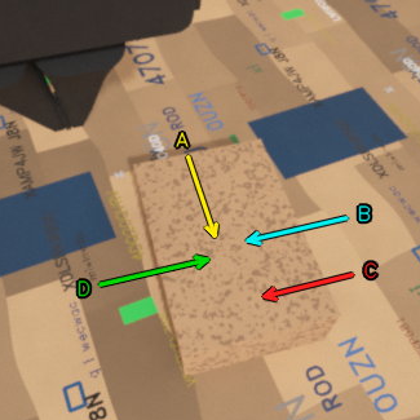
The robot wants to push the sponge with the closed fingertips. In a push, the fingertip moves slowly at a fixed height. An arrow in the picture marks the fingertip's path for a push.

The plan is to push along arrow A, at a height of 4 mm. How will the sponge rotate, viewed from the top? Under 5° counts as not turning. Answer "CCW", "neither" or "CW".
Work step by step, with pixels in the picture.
The push goes from (188, 156) to (214, 235).
In the picture, it goes mostly down.
The center of mass is at (225, 249). Projected to the push's height, it's at (224, 260).
The push's line passes through the center of mass.
Pushing down, through the center of mass, slides it with almost no turn.
Answer: neither
